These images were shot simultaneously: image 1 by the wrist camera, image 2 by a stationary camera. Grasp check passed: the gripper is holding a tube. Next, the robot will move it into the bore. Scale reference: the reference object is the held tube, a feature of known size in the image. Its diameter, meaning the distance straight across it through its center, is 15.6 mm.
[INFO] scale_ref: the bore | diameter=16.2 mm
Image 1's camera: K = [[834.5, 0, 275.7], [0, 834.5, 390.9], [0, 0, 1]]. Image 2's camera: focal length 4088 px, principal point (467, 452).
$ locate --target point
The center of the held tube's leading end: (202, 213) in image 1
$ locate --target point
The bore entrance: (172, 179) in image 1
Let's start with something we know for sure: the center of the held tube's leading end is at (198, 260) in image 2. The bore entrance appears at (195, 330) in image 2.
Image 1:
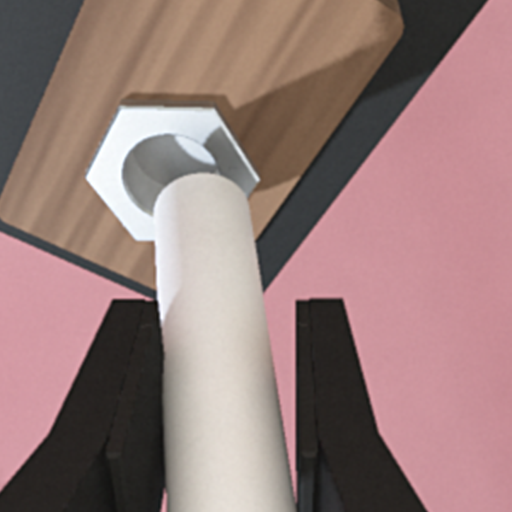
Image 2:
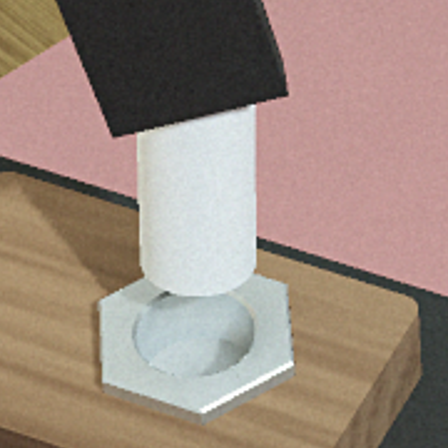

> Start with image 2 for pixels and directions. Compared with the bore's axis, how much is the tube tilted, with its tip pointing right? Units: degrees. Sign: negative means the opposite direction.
-4
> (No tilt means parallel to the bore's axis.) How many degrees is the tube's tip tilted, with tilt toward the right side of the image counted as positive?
-4°
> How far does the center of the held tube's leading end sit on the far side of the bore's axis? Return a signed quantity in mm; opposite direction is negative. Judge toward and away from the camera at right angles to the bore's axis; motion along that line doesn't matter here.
5.5
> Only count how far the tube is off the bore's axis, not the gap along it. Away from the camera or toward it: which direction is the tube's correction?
Toward the camera.
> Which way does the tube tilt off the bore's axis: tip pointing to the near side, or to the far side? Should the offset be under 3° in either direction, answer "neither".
Near side
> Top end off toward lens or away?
away
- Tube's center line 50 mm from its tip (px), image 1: (226, 460)
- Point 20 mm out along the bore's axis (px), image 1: (160, 250)
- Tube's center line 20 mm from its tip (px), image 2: (196, 141)
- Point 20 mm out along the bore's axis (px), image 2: (183, 227)
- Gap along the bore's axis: 7.8 mm
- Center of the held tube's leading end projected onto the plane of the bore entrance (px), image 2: (202, 299)
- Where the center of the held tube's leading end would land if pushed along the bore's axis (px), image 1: (205, 187)
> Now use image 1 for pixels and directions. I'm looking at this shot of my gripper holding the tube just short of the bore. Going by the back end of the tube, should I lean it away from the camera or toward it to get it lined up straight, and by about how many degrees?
Toward the camera, 3°
